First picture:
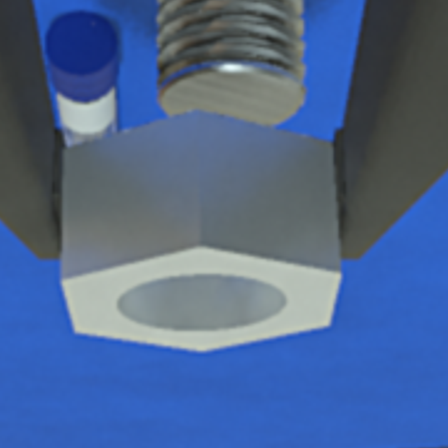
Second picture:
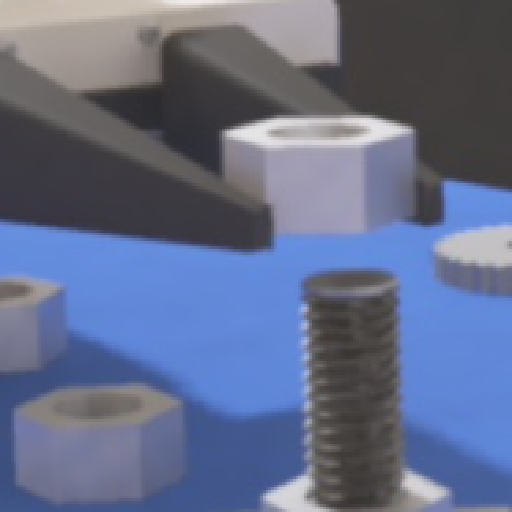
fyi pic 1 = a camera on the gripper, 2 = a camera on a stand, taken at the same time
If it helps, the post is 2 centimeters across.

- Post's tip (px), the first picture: [230, 103]
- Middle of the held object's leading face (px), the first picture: [198, 175]
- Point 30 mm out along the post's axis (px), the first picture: [232, 323]
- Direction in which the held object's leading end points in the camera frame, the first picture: [-0.02, -0.92, 0.39]
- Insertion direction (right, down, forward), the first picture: [0.00, -0.93, 0.36]
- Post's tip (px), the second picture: [349, 278]
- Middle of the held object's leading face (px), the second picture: [320, 218]
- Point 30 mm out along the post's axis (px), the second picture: [345, 126]
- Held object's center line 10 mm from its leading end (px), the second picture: [319, 167]
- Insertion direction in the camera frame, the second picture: [0.02, 0.99, 0.13]
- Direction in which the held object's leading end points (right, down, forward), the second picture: [0.01, 1.00, 0.10]
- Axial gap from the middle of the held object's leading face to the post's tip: 1.18 cm
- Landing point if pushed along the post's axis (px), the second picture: [322, 278]
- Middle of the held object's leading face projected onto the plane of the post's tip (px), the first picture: [198, 91]
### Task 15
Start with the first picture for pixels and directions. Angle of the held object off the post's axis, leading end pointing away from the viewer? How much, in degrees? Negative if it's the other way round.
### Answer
1
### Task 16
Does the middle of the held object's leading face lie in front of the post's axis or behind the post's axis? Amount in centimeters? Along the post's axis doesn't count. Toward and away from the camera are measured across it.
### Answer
0.35 cm in front
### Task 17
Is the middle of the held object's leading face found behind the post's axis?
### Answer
No
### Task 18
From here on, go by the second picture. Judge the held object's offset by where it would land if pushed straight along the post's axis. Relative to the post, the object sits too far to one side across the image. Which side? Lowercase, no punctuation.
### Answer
left
